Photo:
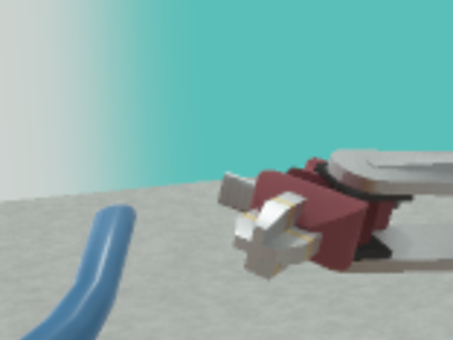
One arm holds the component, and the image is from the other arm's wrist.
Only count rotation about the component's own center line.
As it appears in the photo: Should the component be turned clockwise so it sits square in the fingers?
Yes
